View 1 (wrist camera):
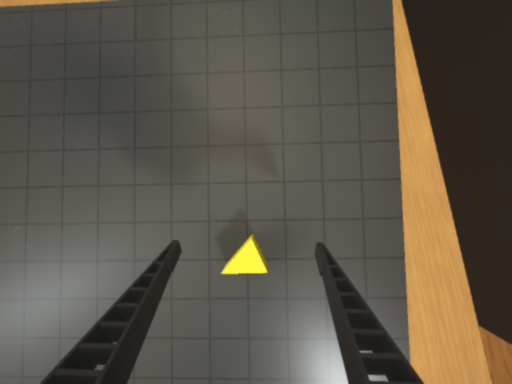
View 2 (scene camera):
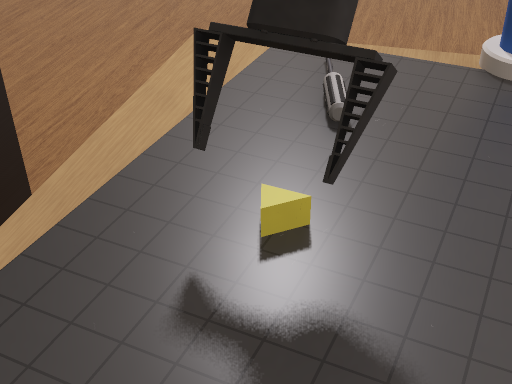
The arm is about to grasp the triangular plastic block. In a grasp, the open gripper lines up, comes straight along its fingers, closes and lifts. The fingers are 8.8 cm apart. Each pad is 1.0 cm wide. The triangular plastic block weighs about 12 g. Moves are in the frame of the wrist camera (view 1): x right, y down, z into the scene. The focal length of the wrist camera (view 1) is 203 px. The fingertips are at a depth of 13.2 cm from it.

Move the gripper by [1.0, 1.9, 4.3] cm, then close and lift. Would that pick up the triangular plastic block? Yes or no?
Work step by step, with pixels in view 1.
Open fingertips: [210, 254] and [312, 255]
Their height above the table: 1.5 cm
Way in: clear.
The fingers overlap it by 1.5 cm from their tips.
Width at the pads: 3.2 cm
Once gripped, the pads press on it about 15° from head-on.
Weight: about 12 g
Center of mass: [247, 257]
The pads can hold that.
Answer: Yes
